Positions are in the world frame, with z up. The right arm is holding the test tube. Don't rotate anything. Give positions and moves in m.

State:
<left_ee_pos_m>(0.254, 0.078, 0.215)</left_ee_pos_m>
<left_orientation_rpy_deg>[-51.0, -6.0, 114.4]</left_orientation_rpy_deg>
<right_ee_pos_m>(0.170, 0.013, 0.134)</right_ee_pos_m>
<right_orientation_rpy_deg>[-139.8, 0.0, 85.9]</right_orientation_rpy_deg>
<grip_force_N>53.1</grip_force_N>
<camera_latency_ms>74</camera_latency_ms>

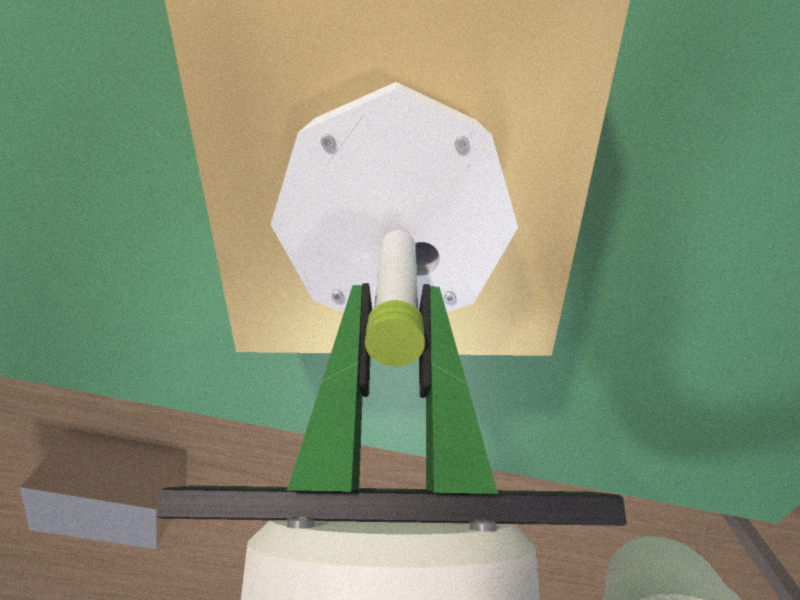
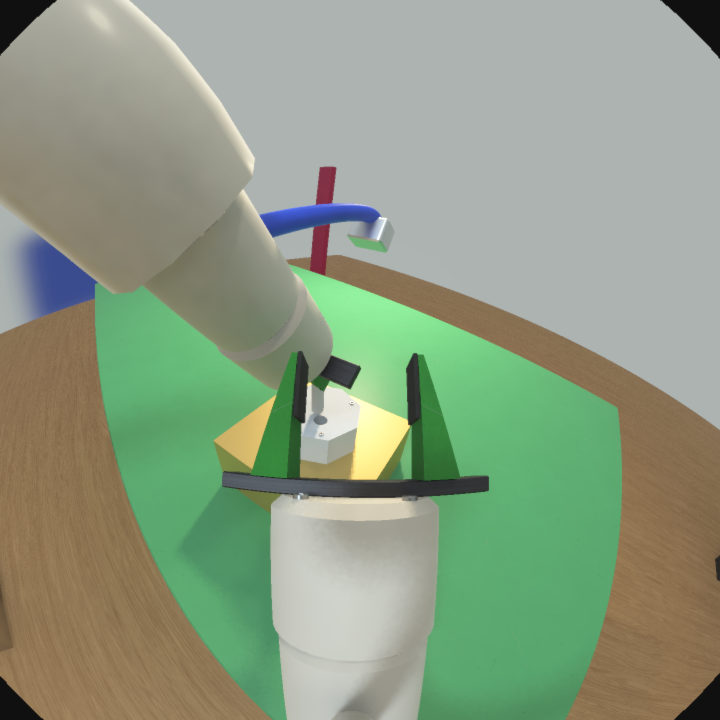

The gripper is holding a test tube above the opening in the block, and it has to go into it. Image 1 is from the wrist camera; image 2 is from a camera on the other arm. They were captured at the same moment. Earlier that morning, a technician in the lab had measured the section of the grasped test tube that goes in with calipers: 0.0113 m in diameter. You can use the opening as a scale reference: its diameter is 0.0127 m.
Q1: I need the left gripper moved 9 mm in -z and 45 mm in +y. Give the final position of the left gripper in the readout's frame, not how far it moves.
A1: (0.254, 0.123, 0.206)
